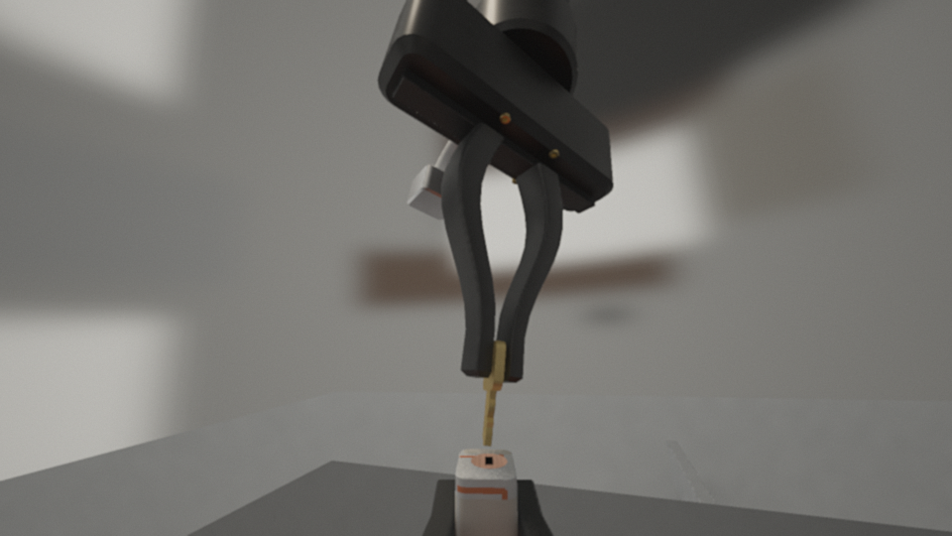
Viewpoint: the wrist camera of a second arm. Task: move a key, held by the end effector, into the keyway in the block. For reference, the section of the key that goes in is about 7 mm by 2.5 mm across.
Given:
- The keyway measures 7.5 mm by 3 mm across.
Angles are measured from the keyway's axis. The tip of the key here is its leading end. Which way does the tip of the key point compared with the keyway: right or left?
Left

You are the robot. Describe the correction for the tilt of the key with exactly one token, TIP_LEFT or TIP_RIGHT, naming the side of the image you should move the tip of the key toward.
TIP_RIGHT

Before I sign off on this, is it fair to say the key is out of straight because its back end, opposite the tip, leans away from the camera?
Yes

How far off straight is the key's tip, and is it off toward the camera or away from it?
13°, toward the camera

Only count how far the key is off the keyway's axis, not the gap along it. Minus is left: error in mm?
-0.7 mm

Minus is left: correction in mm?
0.7 mm
